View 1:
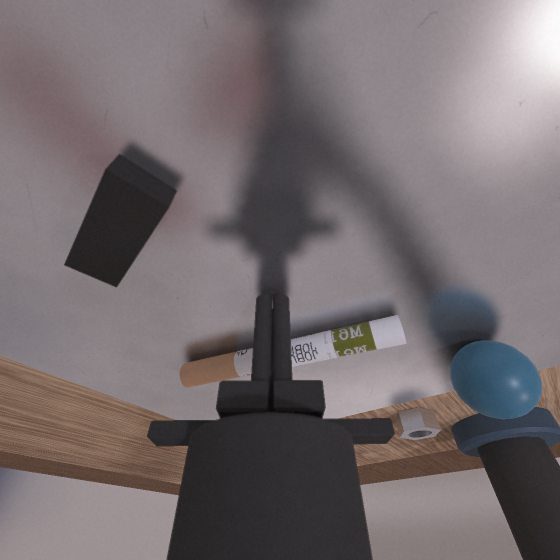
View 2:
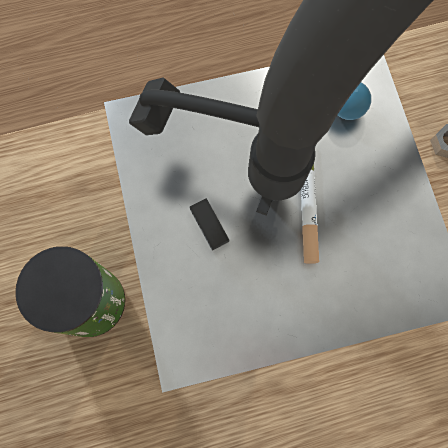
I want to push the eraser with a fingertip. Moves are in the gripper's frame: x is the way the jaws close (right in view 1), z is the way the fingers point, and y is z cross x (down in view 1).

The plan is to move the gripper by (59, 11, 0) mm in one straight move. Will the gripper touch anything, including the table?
Yes.

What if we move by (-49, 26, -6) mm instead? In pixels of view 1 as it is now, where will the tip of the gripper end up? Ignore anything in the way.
(187, 344)

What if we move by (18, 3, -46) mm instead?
(316, 396)

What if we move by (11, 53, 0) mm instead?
(291, 358)
